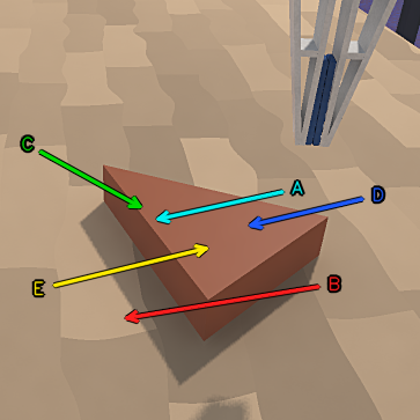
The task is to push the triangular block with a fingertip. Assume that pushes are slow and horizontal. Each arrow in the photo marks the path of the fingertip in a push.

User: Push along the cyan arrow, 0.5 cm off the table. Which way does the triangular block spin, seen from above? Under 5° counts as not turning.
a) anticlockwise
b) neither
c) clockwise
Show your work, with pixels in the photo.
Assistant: The push goes from [282, 192] to [158, 219].
In the photo, it goes mostly left.
The center of mass is at [206, 239]. Projected to the push's height, it's at [206, 248].
The push's line passes above the center of mass.
Pushing left, above the center of mass, turns it counterclockwise.
Answer: a
